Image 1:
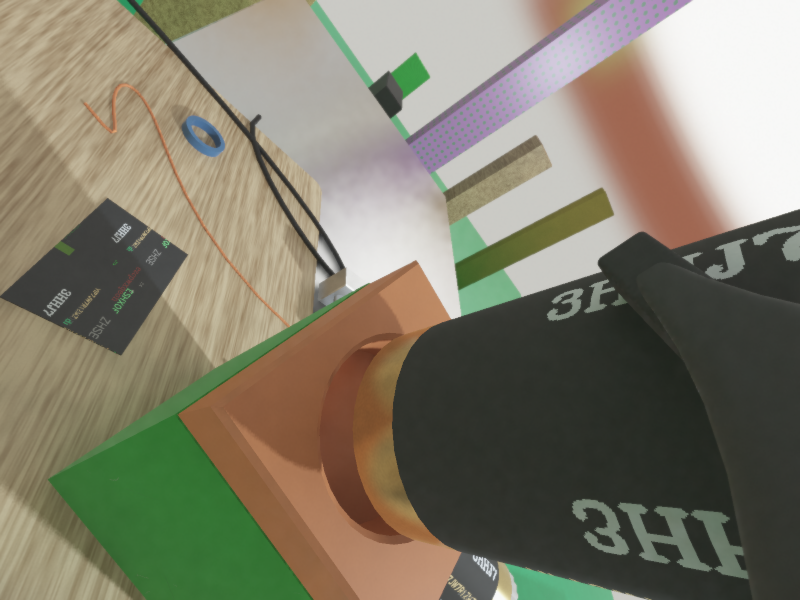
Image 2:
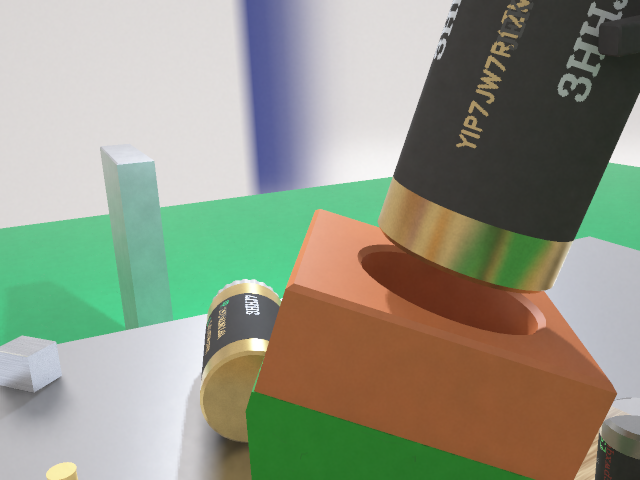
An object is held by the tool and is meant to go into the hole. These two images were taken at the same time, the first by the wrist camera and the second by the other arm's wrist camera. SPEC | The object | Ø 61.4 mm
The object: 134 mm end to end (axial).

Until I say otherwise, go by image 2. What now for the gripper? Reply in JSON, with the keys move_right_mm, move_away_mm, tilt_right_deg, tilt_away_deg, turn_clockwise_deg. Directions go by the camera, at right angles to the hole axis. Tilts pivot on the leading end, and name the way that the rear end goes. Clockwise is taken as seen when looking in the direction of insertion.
{"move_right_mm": 0.1, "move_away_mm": -0.1, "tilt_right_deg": 0, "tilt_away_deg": 0, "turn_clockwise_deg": 0}
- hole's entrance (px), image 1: (404, 428)
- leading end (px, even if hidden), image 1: (428, 427)
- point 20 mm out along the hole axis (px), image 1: (448, 426)
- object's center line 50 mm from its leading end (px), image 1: (586, 419)
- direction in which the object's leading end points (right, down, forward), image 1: [-0.66, 0.28, 0.70]
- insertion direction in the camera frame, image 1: [-0.66, 0.28, 0.70]
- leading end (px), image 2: (461, 254)
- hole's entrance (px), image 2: (450, 284)
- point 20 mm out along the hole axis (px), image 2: (471, 231)
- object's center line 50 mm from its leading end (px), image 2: (518, 110)
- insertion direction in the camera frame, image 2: [-0.29, 0.91, 0.29]
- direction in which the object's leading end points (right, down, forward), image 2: [-0.29, 0.91, 0.29]
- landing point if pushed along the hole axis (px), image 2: (450, 284)
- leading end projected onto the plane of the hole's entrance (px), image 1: (404, 428)
